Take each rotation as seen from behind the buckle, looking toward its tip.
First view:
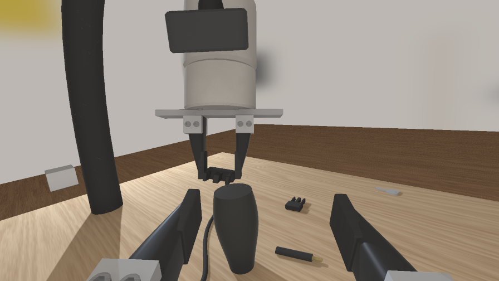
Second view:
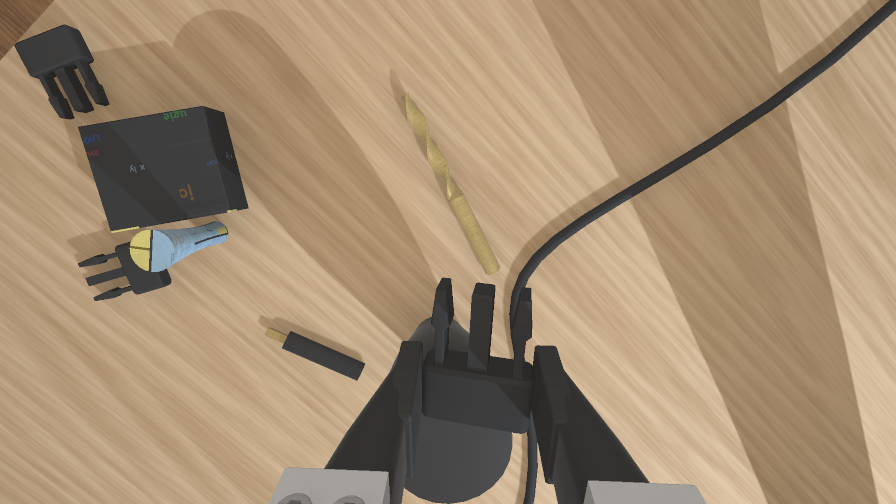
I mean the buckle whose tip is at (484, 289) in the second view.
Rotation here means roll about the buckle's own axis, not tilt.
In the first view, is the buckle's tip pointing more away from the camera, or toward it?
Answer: toward
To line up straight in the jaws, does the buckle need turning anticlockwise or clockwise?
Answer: clockwise
